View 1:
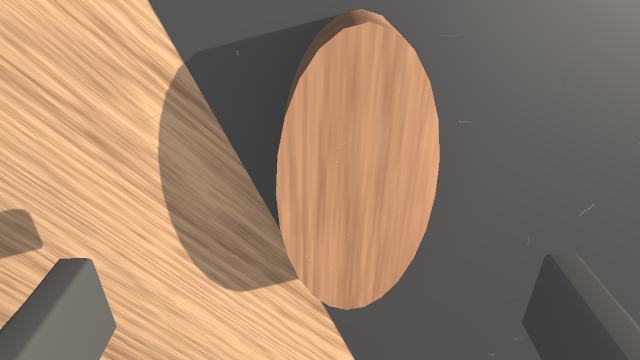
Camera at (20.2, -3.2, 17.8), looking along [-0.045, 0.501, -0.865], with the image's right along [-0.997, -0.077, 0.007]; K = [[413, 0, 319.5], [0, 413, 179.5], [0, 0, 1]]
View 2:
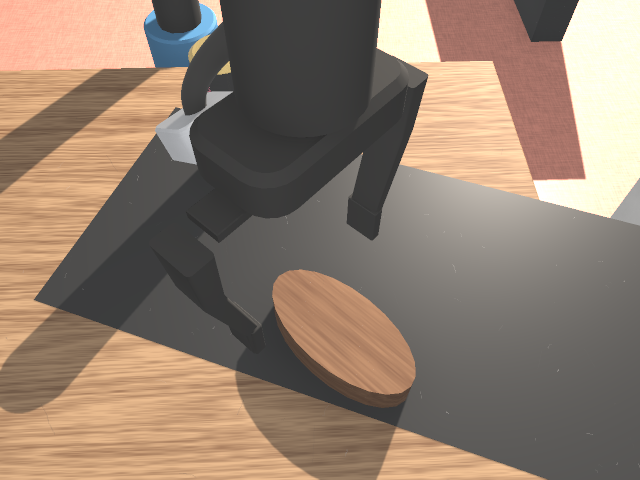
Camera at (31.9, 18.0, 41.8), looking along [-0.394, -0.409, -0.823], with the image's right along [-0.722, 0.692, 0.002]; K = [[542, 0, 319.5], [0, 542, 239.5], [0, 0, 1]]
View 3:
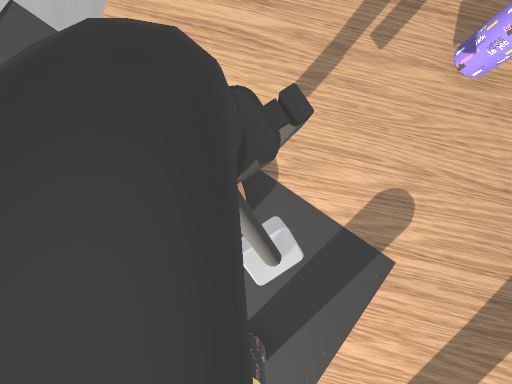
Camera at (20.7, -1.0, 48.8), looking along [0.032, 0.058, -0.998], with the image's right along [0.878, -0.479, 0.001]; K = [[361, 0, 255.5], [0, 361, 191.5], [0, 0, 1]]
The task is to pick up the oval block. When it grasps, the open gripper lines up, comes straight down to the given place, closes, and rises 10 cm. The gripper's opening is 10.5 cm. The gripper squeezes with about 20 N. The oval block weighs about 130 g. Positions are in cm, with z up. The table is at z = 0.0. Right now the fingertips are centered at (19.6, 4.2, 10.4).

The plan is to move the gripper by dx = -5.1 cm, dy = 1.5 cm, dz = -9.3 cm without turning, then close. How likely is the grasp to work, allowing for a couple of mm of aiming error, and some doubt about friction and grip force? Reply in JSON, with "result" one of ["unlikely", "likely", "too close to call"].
{"result": "unlikely"}
